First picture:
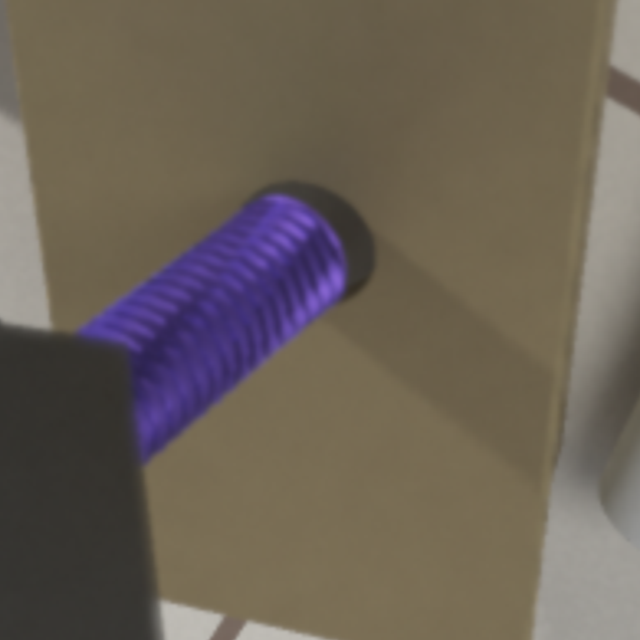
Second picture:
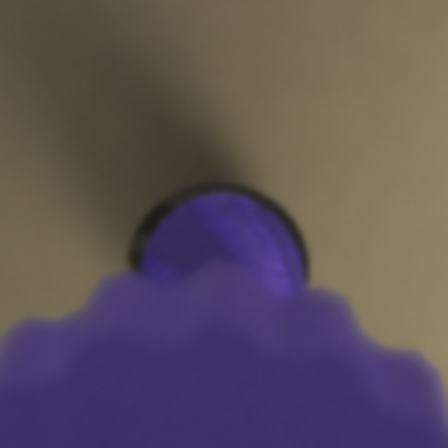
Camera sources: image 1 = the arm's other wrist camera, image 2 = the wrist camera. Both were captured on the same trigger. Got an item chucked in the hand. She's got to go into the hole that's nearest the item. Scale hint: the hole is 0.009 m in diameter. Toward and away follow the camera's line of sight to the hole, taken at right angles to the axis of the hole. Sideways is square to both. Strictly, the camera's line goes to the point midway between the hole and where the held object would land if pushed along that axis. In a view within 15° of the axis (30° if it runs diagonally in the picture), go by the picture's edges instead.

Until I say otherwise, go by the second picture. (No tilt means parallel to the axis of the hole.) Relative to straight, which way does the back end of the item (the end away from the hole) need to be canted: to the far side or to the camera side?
Far side
